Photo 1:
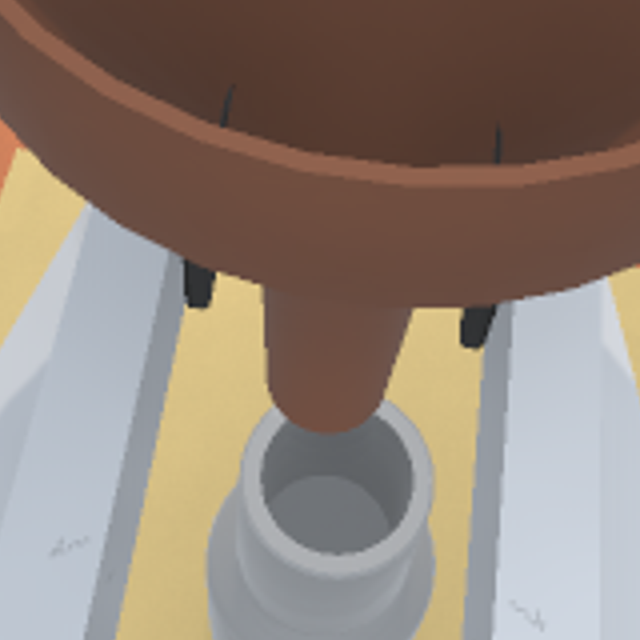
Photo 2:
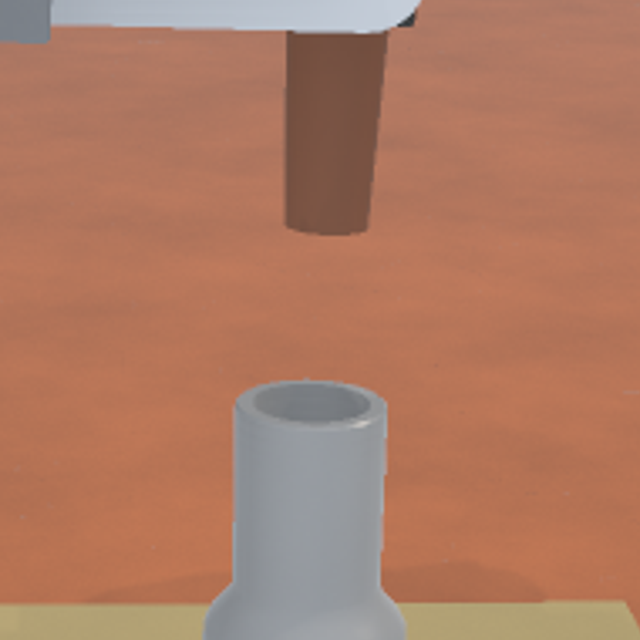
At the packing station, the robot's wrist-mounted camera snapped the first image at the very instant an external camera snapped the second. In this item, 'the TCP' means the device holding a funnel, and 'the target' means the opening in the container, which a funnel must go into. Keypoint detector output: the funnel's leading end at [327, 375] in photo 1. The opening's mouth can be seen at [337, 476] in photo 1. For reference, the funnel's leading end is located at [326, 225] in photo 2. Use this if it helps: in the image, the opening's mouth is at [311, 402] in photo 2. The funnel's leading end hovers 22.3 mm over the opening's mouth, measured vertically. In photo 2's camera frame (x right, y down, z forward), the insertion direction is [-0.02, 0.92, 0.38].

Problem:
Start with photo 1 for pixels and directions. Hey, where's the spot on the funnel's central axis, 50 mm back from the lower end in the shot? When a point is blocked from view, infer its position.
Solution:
[375, 29]
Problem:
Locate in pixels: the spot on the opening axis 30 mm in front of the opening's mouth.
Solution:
[359, 362]
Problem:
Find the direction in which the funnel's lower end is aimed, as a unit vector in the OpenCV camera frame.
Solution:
[-0.06, 0.57, 0.82]
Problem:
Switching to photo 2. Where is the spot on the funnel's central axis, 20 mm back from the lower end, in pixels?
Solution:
[335, 62]
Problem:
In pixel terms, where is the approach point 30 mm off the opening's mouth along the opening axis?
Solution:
[318, 167]
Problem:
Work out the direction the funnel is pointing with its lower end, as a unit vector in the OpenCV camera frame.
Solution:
[-0.05, 0.92, 0.38]
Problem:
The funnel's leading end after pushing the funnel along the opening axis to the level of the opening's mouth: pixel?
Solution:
[320, 396]
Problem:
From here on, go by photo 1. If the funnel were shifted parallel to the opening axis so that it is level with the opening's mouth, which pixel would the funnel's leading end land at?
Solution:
[314, 458]
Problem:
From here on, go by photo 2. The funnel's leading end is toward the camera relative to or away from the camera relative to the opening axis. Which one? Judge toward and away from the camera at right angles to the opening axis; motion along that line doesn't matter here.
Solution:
Away
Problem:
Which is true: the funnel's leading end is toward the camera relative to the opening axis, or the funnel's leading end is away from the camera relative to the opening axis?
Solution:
Away
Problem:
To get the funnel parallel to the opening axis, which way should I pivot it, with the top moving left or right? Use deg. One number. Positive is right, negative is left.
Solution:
-1
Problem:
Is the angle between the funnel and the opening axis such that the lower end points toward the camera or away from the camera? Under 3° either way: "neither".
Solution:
neither
